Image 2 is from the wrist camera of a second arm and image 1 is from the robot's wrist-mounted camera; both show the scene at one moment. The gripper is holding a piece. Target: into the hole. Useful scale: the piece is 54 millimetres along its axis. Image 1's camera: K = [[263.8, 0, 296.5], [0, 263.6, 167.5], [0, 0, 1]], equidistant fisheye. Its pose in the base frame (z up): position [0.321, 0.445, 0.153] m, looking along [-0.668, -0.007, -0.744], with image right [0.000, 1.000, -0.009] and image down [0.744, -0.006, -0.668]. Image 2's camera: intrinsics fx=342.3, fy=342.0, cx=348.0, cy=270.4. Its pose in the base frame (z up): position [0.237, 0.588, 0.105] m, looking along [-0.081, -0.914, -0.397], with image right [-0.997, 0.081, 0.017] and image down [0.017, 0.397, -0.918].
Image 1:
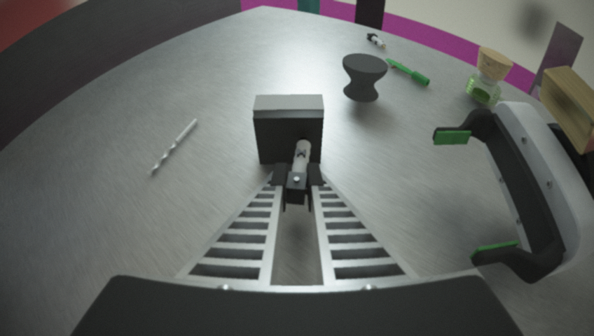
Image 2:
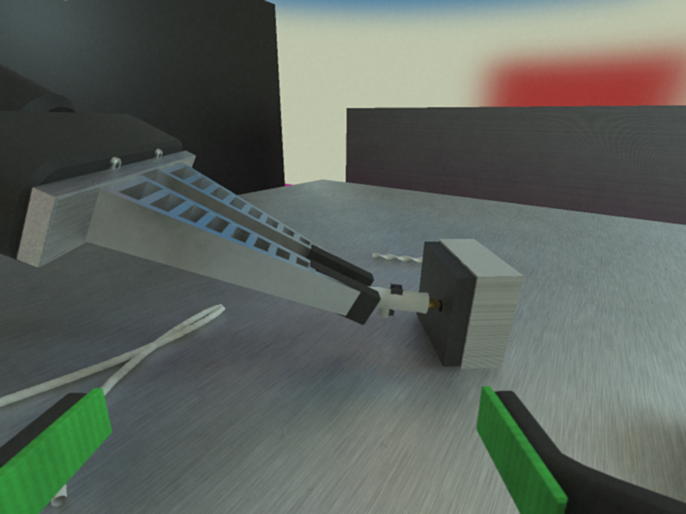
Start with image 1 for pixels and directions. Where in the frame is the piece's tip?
(304, 140)
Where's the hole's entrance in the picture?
(303, 140)
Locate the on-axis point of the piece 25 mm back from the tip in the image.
(300, 163)
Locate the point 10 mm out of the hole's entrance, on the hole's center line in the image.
(303, 150)
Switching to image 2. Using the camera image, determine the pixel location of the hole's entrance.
(440, 305)
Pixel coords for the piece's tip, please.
(439, 304)
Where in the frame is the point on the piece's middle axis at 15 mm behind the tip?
(407, 301)
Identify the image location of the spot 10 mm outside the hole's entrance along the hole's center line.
(419, 306)
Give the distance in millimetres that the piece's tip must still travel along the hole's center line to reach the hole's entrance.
0.8 mm
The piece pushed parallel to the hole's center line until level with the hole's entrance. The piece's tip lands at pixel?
(441, 304)
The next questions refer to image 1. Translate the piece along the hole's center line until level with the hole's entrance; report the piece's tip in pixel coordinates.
(304, 139)
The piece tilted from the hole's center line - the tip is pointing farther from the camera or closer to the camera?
Farther
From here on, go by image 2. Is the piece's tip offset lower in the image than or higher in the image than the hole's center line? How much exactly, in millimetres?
0.5 mm higher
